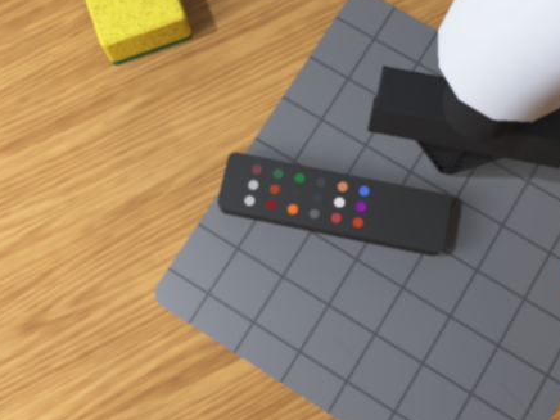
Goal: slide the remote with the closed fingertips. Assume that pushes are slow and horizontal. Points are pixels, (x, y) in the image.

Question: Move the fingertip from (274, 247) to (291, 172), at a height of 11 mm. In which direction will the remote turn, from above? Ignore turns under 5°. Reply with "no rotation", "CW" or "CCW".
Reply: CW

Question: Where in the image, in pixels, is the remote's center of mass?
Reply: (333, 204)
